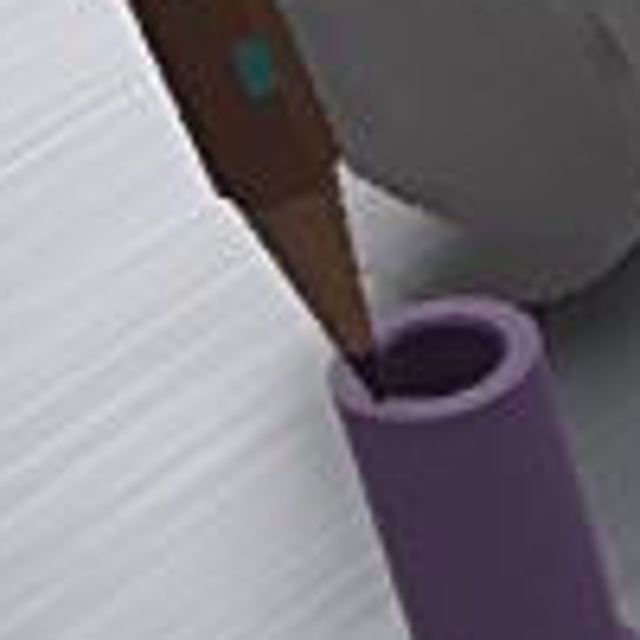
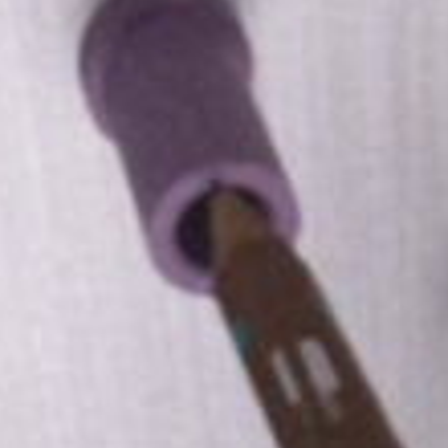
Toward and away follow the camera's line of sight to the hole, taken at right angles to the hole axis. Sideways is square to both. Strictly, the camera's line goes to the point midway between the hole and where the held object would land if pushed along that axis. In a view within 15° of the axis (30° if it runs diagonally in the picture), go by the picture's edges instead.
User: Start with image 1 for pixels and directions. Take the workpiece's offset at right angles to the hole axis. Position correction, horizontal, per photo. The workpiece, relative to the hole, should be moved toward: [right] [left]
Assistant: Right
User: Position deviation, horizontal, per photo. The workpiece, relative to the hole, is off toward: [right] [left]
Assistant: Left
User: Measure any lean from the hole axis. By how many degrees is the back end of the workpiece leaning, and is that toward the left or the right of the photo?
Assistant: 5°, toward the left.
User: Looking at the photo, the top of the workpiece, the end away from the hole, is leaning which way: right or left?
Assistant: left
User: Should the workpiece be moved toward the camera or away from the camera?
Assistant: away from the camera
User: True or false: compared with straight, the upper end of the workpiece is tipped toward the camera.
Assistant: True
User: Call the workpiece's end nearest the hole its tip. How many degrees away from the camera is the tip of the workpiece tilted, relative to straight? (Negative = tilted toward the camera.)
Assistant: 2°
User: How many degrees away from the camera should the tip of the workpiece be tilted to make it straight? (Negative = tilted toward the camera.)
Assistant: -2°
